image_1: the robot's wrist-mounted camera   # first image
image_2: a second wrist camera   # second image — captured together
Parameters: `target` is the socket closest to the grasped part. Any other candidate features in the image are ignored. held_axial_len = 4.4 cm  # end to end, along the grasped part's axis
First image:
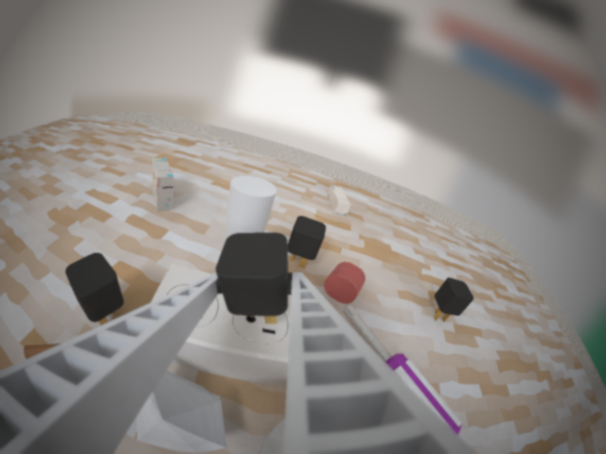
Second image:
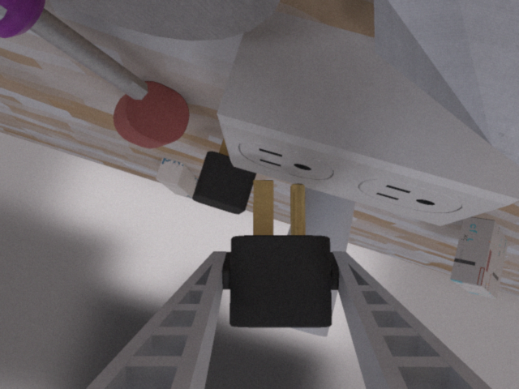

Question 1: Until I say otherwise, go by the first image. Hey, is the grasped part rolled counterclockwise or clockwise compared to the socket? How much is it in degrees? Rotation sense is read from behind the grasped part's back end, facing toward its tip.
0°
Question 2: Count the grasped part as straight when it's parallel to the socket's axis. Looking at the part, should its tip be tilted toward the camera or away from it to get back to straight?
toward
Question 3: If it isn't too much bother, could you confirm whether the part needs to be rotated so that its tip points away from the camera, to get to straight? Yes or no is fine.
No
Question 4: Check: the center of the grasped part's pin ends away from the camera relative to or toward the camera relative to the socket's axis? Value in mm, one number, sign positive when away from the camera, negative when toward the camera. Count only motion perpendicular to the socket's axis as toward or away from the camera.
-0.8
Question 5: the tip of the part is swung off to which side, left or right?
right
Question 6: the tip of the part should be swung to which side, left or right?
left
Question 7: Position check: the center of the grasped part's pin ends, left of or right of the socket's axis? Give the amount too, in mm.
left, 0.2 mm
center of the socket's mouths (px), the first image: (260, 320)
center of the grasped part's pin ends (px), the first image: (262, 313)
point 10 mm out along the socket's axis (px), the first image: (264, 310)
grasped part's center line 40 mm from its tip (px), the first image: (253, 258)
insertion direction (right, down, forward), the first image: [-0.27, 0.82, 0.50]
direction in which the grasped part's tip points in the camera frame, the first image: [0.01, 0.85, 0.53]
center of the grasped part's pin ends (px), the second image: (279, 184)
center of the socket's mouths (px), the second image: (285, 162)
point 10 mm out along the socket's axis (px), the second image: (276, 190)
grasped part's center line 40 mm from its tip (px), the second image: (279, 311)
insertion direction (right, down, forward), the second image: [0.28, -0.94, 0.17]
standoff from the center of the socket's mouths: 8.0 mm
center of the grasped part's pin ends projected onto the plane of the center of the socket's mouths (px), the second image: (286, 161)
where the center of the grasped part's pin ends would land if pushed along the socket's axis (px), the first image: (260, 321)
